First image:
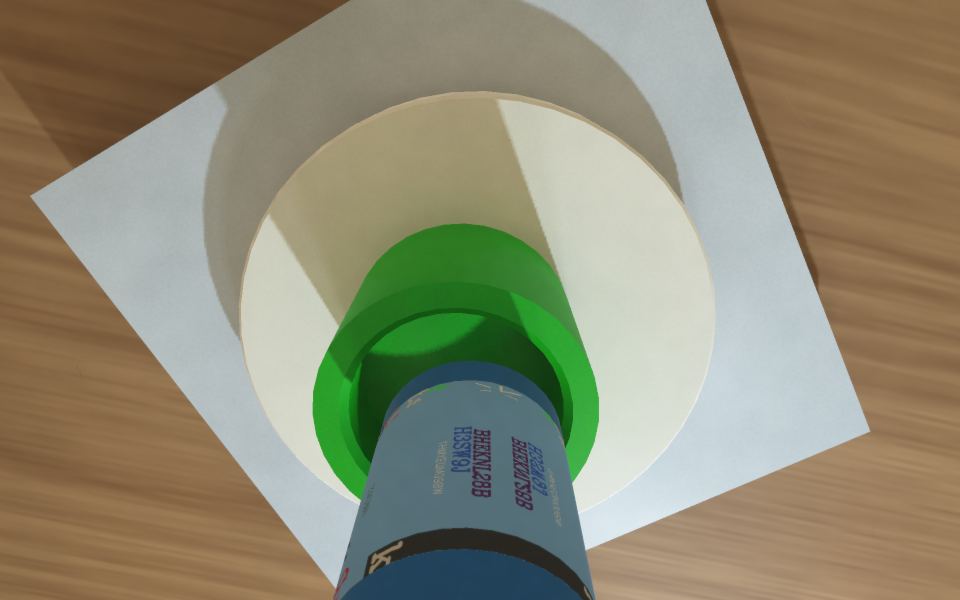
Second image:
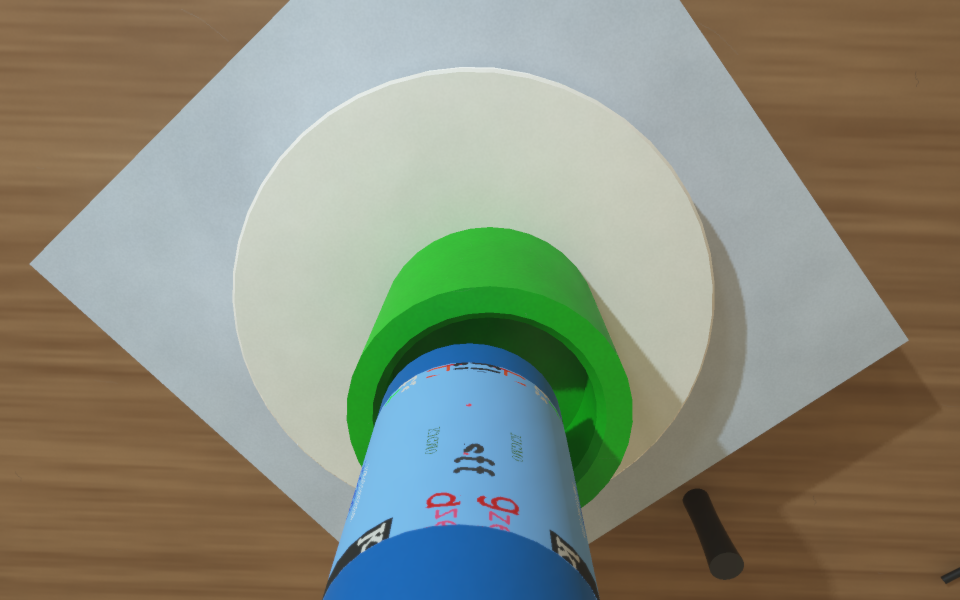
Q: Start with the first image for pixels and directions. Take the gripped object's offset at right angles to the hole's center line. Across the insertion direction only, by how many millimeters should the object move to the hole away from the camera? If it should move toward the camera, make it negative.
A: -3 mm

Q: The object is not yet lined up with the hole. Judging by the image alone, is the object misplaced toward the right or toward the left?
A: Toward the right

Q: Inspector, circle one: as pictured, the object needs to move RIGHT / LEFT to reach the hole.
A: Left
